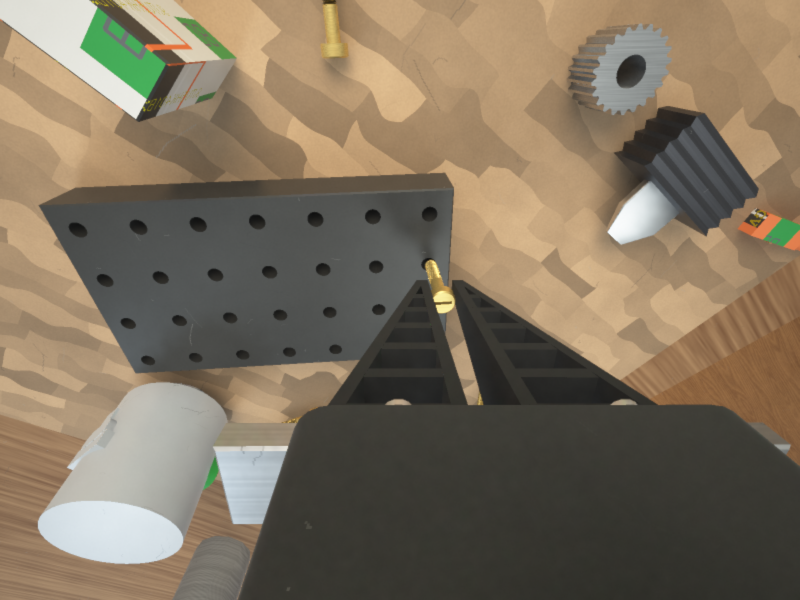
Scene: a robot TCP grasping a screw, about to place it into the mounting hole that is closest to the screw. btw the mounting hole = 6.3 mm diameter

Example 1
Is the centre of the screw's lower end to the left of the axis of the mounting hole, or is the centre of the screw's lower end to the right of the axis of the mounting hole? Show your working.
Tip at [430, 265], mounting hole at [428, 264]
Gap along the axis ≈ 3.3 mm
Pushed straight in, it lands at [429, 261]
Its miss has a component of 2.2 px to the right
Scale that way ≈ 2.33 px/mm
Offset = 2.2 / 2.33 = 0.9 mm
Answer: Right
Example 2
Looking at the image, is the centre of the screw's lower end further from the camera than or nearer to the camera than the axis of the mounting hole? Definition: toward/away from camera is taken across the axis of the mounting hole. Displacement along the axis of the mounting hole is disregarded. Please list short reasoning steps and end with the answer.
Tip at [430, 265], mounting hole at [428, 264]
Gap along the axis ≈ 3.3 mm
Pushed straight in, it lands at [429, 261]
Its miss has a component of 2.3 px nearer to the camera
Scale that way ≈ 2.02 px/mm
Offset = 2.3 / 2.02 = 1.1 mm
Answer: Nearer
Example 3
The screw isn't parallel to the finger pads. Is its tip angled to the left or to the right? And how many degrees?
3° left
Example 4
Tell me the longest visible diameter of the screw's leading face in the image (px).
11
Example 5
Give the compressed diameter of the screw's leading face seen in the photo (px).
10
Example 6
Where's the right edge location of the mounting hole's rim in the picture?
[435, 262]
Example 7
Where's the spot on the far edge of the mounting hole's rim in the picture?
[430, 270]
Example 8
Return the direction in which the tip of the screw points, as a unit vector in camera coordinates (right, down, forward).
[-0.07, -0.53, 0.84]
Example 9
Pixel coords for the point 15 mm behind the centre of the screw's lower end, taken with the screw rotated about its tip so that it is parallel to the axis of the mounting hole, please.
[435, 283]
